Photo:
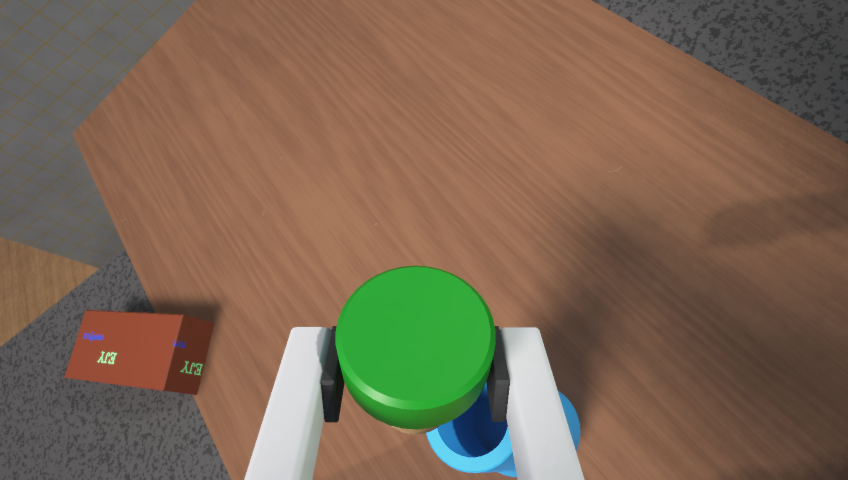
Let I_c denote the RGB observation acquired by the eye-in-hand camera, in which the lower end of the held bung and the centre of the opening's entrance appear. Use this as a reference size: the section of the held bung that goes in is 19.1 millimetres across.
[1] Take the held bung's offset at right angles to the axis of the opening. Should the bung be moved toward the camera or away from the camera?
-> toward the camera

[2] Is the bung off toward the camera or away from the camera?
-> away from the camera

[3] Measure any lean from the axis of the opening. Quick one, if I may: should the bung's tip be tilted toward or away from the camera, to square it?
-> Toward

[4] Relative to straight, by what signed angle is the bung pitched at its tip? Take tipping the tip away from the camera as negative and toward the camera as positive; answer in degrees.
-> -22°

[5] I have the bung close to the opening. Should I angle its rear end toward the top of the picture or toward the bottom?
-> Bottom

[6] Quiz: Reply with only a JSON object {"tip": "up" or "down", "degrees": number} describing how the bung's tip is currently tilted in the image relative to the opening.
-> {"tip": "down", "degrees": 21}

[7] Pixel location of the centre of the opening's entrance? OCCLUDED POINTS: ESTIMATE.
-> (471, 415)

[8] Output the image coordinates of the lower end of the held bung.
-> (415, 396)

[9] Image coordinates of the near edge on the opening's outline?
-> (508, 423)

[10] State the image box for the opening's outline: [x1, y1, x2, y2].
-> [435, 376, 508, 457]

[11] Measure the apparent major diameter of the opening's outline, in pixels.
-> 81 px

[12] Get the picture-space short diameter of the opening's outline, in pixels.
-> 73 px

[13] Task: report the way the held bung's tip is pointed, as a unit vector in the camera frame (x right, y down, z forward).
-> [-0.02, 0.60, 0.80]

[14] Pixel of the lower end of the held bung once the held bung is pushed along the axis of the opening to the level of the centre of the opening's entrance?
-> (467, 407)

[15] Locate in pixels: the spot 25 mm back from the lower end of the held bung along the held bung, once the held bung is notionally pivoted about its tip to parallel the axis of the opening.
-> (351, 381)

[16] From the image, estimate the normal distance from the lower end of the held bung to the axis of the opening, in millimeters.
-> 2 mm
